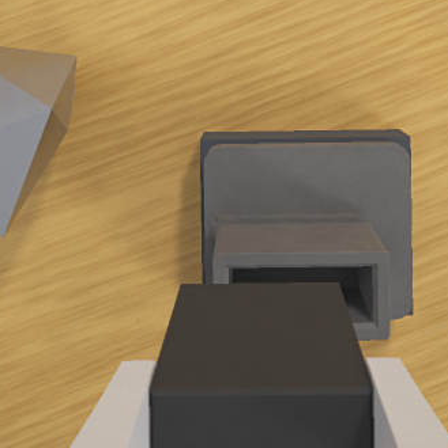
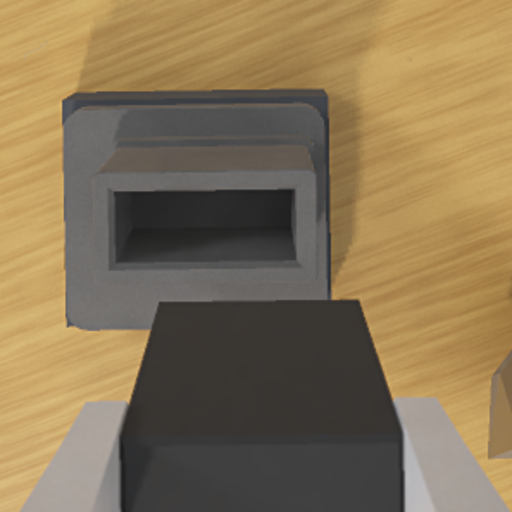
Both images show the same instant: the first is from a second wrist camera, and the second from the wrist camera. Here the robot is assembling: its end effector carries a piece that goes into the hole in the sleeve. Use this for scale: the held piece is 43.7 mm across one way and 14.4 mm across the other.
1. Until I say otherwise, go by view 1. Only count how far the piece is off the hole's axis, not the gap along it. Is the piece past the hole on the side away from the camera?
No
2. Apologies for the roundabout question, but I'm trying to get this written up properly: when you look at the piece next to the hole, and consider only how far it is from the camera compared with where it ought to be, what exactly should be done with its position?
Move it farther from the camera
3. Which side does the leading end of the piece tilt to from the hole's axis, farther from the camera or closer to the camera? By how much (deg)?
0 degrees
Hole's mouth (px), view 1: [301, 297]
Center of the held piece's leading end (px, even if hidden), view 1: [259, 307]
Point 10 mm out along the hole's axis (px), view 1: [303, 309]
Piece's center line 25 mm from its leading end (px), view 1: [260, 351]
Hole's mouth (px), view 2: [205, 227]
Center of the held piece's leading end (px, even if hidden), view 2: [259, 331]
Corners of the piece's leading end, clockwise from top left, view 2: [163, 304], [354, 301], [355, 358], [164, 361]
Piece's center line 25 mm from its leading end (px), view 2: [260, 387]
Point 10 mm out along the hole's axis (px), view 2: [202, 239]
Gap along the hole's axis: 36.9 mm
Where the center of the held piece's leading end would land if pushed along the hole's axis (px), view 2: [258, 273]
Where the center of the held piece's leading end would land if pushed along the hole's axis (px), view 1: [259, 261]
